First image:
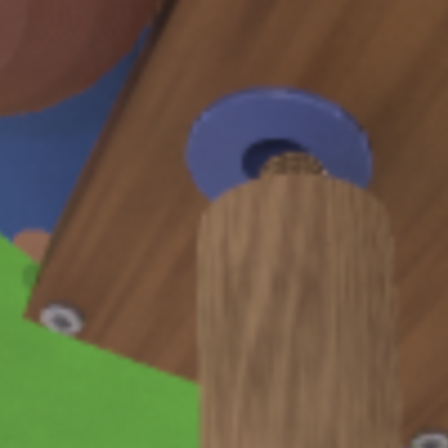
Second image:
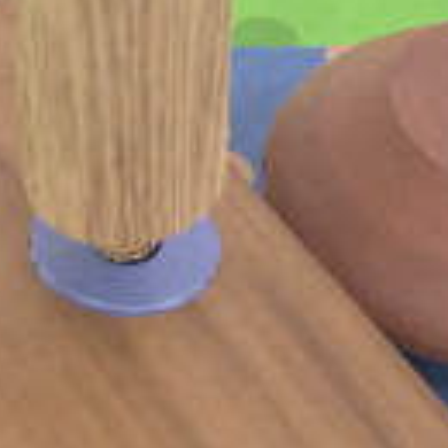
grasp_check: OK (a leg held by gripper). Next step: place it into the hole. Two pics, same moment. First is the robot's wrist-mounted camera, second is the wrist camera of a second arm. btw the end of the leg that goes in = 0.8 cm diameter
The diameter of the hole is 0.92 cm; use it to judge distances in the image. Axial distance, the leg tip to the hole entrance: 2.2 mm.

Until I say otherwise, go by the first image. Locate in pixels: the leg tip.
(293, 172)
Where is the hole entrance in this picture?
(278, 165)
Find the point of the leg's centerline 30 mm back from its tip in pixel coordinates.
(299, 385)
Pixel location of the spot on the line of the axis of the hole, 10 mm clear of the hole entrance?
(269, 223)
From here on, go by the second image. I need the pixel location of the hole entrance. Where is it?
(125, 237)
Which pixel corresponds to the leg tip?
(125, 237)
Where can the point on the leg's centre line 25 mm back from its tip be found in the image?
(122, 49)
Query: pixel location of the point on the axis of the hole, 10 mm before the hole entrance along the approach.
(136, 169)
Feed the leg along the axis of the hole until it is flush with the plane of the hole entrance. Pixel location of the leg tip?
(123, 250)
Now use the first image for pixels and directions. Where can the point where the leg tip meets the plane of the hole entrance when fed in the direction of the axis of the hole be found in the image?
(294, 160)
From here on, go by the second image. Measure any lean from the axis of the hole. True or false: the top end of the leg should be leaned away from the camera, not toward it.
True
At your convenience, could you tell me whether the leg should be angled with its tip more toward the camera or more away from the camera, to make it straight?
Toward
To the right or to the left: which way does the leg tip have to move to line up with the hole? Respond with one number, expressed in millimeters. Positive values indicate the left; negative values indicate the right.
0
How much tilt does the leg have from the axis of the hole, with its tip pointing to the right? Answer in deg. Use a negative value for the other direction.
7
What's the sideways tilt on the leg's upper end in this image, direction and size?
Left, 7°
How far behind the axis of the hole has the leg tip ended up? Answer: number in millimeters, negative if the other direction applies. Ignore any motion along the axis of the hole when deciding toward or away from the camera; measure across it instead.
-2
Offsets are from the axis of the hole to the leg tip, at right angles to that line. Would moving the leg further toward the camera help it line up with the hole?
No
